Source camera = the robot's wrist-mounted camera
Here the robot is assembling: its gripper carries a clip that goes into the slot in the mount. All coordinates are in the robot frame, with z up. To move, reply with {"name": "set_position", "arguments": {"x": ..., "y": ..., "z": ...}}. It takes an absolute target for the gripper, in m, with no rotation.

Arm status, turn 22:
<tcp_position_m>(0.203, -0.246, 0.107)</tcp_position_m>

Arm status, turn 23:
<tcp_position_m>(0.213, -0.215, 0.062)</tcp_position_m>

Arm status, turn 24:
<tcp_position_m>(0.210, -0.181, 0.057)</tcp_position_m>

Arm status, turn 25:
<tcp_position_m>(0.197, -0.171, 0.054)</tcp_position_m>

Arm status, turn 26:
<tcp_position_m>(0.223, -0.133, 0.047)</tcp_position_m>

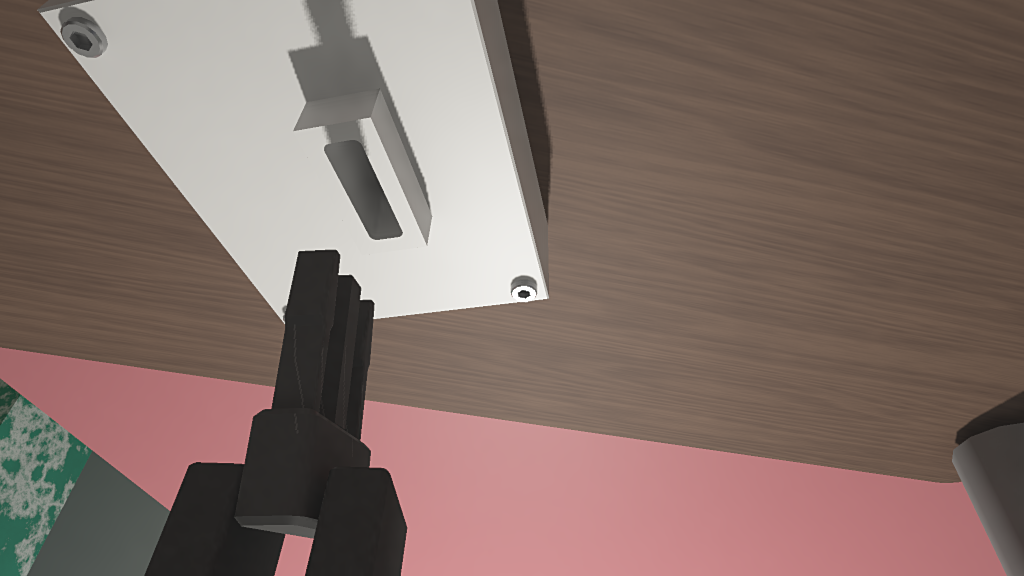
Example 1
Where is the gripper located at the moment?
(0.223, -0.133, 0.047)

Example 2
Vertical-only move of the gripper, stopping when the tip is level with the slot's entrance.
{"name": "set_position", "arguments": {"x": 0.223, "y": -0.133, "z": 0.025}}

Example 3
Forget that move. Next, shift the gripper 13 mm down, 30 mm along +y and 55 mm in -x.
{"name": "set_position", "arguments": {"x": 0.168, "y": -0.103, "z": 0.034}}

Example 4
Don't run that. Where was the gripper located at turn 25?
(0.197, -0.171, 0.054)
